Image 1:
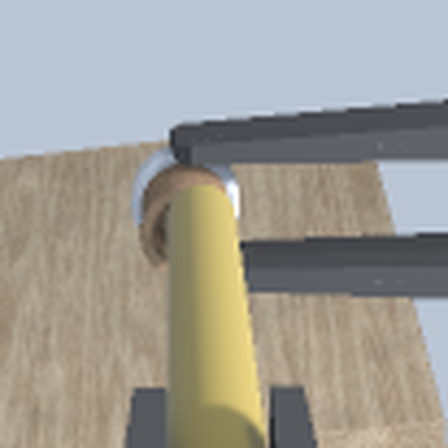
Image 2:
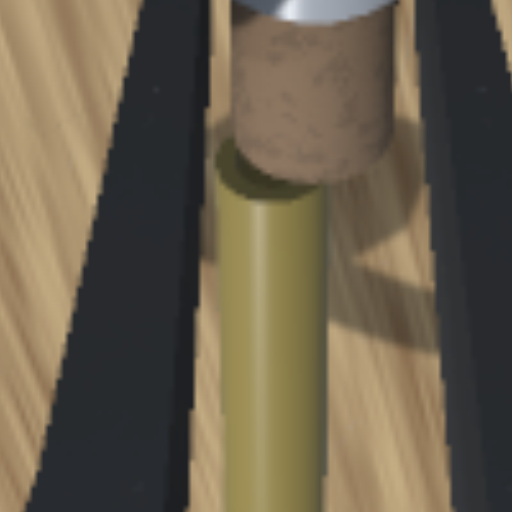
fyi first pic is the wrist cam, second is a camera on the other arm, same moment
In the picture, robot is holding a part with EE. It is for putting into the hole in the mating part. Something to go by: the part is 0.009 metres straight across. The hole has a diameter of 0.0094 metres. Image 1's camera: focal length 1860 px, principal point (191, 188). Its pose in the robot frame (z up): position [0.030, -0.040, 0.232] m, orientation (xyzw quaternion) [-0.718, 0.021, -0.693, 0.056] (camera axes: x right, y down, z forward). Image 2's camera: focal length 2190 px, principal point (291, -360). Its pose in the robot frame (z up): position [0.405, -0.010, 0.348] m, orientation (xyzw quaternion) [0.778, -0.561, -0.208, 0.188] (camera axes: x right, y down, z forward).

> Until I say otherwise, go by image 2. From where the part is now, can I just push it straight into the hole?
No. Shift the part 3.2 mm to the right and 2.0 mm away from the viewer. Then slide it straight in.
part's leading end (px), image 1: (201, 216)
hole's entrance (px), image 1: (186, 234)
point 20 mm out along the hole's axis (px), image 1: (188, 276)
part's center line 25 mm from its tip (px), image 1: (205, 267)
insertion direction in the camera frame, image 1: [-0.01, -0.24, 0.97]
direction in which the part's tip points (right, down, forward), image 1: [-0.01, -0.24, 0.97]
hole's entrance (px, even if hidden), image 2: (312, 124)
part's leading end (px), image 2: (272, 161)
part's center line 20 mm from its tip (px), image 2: (273, 337)
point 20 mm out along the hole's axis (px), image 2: (311, 302)
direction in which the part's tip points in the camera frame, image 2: [0.00, -0.86, -0.52]
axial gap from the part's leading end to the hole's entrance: 2.0 mm
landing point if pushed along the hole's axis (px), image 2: (272, 142)
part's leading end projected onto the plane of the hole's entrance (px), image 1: (201, 212)

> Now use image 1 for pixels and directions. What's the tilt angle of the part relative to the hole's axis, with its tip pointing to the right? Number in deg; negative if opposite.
0
